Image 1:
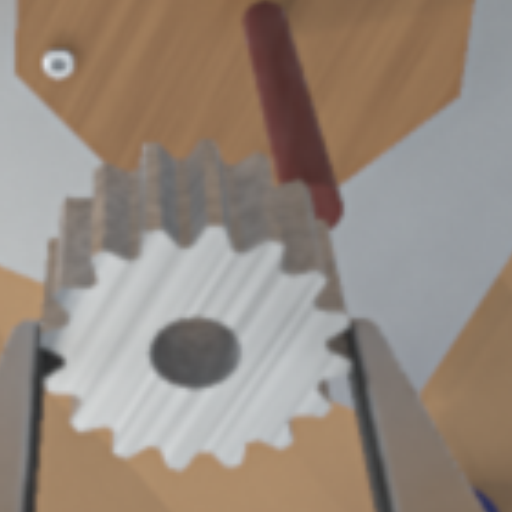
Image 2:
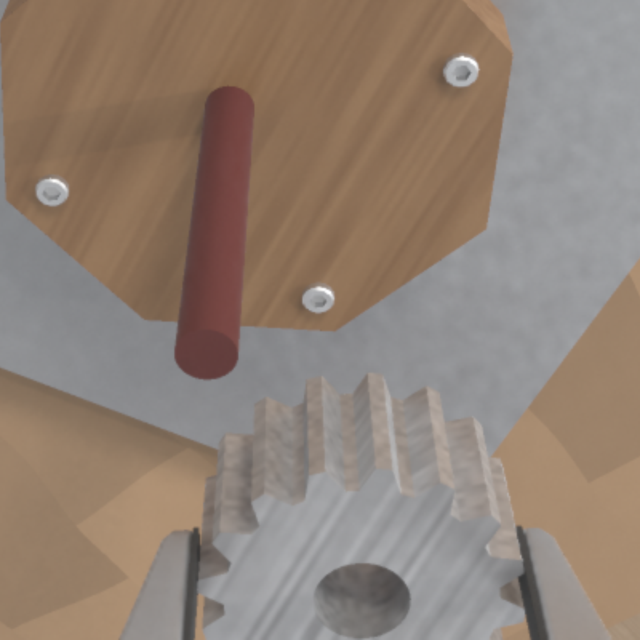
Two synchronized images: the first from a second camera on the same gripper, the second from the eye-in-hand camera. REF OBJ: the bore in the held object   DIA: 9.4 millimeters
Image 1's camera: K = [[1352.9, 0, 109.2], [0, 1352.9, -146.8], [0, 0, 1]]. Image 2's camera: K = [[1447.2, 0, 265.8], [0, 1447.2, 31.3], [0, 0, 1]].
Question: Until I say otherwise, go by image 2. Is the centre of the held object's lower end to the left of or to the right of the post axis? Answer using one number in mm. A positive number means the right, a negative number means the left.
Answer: 16.6
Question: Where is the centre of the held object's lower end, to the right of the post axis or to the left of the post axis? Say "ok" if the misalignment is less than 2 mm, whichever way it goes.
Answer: right
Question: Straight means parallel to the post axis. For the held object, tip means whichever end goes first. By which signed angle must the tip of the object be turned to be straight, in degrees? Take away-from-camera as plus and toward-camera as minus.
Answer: -5°
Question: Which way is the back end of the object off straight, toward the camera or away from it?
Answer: Toward the camera, by 5°.
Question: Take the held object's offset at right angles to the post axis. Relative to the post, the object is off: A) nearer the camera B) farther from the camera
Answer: B
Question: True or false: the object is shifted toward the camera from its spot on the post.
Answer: False
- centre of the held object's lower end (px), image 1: [189, 258]
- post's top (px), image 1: [314, 210]
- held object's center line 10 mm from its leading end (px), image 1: [193, 321]
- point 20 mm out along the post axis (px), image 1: [341, 311]
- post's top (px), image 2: [206, 354]
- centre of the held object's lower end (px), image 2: [354, 497]
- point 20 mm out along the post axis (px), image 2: [193, 485]
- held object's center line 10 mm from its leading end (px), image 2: [359, 566]
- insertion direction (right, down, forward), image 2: [0.03, -0.46, 0.89]
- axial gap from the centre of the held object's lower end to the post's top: 16.7 mm
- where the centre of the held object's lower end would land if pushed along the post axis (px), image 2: [350, 388]
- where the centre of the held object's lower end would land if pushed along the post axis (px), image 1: [181, 177]
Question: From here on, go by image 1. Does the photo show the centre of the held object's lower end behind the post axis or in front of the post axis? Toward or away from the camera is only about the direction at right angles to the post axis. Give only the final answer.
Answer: in front
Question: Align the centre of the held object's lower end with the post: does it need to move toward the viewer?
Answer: no
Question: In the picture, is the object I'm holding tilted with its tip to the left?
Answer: No
